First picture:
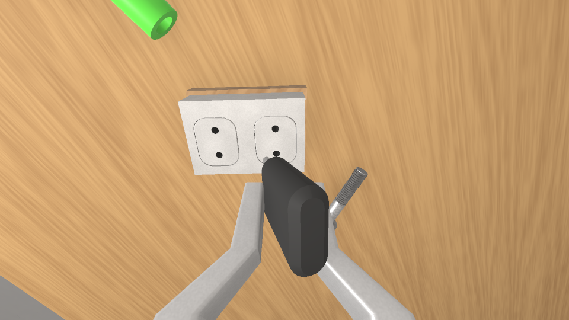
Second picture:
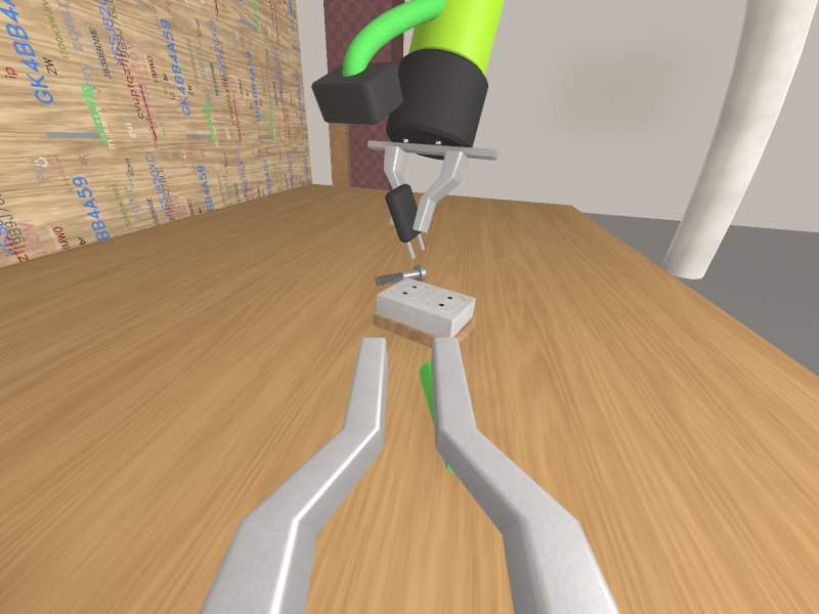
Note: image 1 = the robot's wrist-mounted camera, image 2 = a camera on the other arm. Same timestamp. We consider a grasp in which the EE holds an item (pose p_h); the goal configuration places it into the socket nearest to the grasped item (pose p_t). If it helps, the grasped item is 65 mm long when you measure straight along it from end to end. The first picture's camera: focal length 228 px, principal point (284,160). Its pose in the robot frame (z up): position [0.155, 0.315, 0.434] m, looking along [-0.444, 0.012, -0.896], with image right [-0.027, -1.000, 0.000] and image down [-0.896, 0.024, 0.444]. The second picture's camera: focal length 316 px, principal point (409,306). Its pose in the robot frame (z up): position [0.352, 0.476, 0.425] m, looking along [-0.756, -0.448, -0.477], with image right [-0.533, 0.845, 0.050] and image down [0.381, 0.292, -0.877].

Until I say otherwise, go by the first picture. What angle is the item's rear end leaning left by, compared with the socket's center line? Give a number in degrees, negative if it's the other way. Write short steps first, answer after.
Tip at (267,176)
50 mm back along its center line: (296,215)
If it were straight, that would be at (258,244)
The difference has a component of 34.2 px right
At about 2.68 px/mm, that's 34.2 / 2.68 = 12.8 mm
Its rear end leans asin(12.8 / 50) = 15° that way, so its tip points left
So: -15

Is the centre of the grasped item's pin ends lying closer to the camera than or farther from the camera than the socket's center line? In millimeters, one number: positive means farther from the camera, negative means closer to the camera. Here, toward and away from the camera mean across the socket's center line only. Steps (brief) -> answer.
The first picture: tip at (267,176), socket at (275,141)
The second picture: tip at (418,254), socket at (409,289)
Let g be the gap along the axis, d the offset away from the first picture's camera, and s the offset to the right in the first picture
s ≈ -3.1 mm
In the first picture it looks 20.3 mm out along the axis: 0.37 g + 0.93 d + 0.02 s = 20.3
In the second picture it looks 36.3 mm out along the axis: 0.9 g + 0.33 d + 0.27 s = 36.3
Solving: g = 38.9 mm, d = 6.4 mm
So: 6.4

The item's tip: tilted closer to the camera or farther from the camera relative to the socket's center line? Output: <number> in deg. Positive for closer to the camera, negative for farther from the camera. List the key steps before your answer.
Tip at (267,176)
50 mm back along its center line: (296,215)
If it were straight, that would be at (258,244)
The difference has a component of 25.5 px closer to the camera
At about 2.04 px/mm, that's 25.5 / 2.04 = 12.5 mm
Its rear end leans asin(12.5 / 50) = 14° that way, so its tip points farther from the camera
So: -14

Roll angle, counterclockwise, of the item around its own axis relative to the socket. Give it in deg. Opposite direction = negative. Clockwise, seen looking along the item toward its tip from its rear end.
-2

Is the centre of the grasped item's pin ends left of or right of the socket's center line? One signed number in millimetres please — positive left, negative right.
3.1

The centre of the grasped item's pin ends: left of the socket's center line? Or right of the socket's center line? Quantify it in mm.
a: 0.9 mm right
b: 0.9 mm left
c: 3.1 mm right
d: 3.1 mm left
d
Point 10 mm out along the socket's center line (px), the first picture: (275,147)
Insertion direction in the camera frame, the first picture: [0.00, -0.44, 0.90]
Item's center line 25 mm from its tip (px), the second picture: (410,230)
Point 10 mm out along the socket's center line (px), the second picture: (410,281)
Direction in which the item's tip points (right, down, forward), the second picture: [0.31, 0.82, 0.47]
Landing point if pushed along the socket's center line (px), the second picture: (416,289)
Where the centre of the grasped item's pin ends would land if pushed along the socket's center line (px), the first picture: (270,149)

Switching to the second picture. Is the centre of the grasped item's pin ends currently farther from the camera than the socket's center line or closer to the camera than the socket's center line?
Farther

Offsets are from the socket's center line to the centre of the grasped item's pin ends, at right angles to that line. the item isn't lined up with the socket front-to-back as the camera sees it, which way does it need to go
forward, toward the camera
